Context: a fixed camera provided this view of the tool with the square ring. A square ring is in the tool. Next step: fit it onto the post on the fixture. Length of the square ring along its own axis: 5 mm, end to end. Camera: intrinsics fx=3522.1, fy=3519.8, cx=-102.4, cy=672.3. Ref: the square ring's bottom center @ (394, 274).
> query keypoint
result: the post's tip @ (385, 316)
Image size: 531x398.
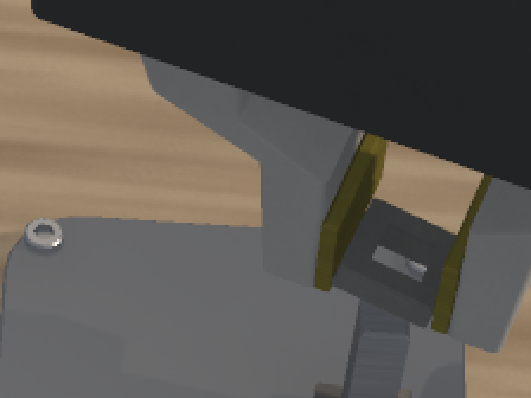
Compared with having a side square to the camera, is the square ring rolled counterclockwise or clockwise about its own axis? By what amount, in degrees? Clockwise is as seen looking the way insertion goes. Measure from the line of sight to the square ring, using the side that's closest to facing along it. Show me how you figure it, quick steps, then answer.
Across its bottom, its midline runs from (346, 252) to (441, 296)
Square to the camera, that would run from (346, 252) to (441, 295)
So it's rolled about 1° clockwise
Answer: 1 deg clockwise
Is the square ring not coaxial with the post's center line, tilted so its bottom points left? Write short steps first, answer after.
Bottom at (394, 274)
10 mm back along its center line: (417, 225)
If it were straight, that would be at (404, 224)
The difference has a component of 13.0 px right
At about 7.72 px/mm, that's 13.0 / 7.72 = 1.7 mm
Its tail end leans asin(1.7 / 10) = 10° that way, so its bottom points left
Answer: yes
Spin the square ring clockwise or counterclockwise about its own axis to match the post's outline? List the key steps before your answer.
Across its bottom, its midline runs from (346, 252) to (441, 296)
Matched to the post, that would run from (343, 264) to (444, 283)
So it's rolled about 20° clockwise
Answer: counterclockwise
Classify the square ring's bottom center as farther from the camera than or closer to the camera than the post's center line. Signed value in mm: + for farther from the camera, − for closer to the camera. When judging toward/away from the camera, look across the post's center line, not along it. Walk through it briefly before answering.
Bottom at (394, 274), post at (385, 316)
Gap along the axis ≈ 9.0 mm
Pushed straight on, it lands at (385, 317)
Its miss has a component of 1.1 px closer to the camera
Scale that way ≈ 5.67 px/mm
Offset = 1.1 / 5.67 = 0.2 mm
Answer: -0.2
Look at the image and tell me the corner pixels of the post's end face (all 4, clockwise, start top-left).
(365, 299), (405, 302), (405, 333), (365, 330)
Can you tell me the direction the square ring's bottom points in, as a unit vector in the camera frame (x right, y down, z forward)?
[-0.19, 0.54, 0.82]
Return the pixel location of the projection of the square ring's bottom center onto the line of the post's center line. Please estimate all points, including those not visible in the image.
(394, 273)
